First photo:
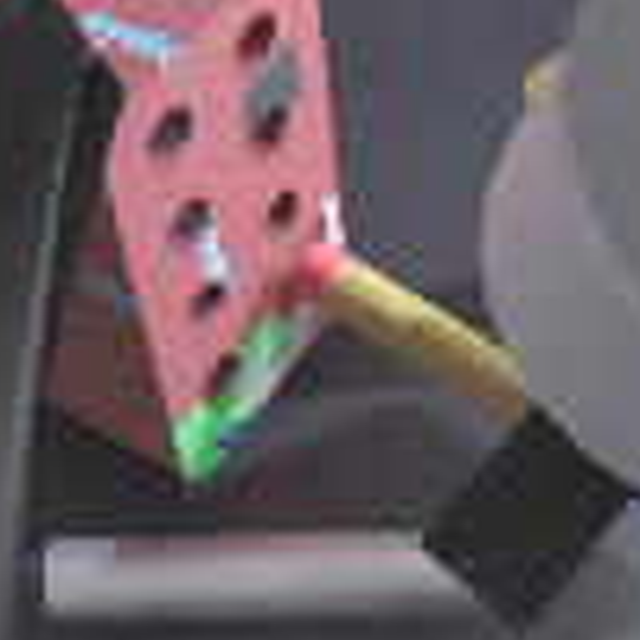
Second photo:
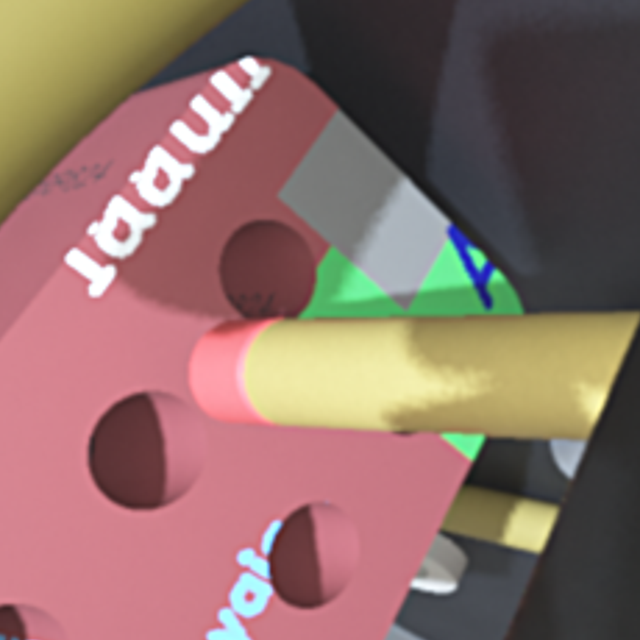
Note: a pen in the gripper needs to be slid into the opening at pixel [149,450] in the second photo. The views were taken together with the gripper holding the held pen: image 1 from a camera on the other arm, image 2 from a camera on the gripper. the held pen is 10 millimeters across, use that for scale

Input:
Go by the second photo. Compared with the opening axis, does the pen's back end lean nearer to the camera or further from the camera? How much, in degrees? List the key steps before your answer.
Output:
If it were straight, the pen would be seen about 31° from end-on
It's seen about 36° from end-on
Its back end leans 36 - 31 = 5° further from the camera, so its leading end points nearer to the camera
Answer: Further, 5°

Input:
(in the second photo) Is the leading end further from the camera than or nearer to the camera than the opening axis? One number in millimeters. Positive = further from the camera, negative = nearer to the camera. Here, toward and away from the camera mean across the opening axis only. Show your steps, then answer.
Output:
The second photo: leading end at (231, 370), opening at (149, 450)
The first photo: leading end at (303, 263), opening at (279, 219)
Let g be the gap along the axis, d the offset away from the second photo's camera, and s the offset downward in the second photo
s ≈ -7.5 mm
In the second photo it looks 6.3 mm out along the axis: 0.47 g + 0.88 d + 0.06 s = 6.3
In the first photo it looks 7.1 mm out along the axis: 0.91 g + 0.02 d - 0.41 s = 7.1
Solving: g = 4.3 mm, d = 5.4 mm
Answer: 5.4

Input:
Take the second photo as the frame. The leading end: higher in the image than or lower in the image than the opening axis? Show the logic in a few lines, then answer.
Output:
Leading end at (231, 370), opening at (149, 450)
Gap along the axis ≈ 4.3 mm
Pushed straight in, it lands at (206, 372)
Its miss has a component of 77.9 px toward the top of the picture
Scale that way ≈ 10.38 px/mm
Offset = 77.9 / 10.38 = 7.5 mm
Answer: Higher
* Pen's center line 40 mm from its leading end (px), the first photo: (492, 379)
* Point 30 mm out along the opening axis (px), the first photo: (430, 293)
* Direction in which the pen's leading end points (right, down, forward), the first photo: [-0.81, -0.55, 0.23]
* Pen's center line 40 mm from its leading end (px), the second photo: (557, 376)
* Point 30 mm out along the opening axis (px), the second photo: (352, 455)
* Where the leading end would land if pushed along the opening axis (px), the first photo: (283, 252)

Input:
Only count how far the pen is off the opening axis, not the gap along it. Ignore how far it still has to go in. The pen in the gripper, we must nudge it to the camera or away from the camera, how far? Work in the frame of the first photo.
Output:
To the camera, 7.8 mm.

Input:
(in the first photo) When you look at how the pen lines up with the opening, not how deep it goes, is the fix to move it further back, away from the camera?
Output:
No
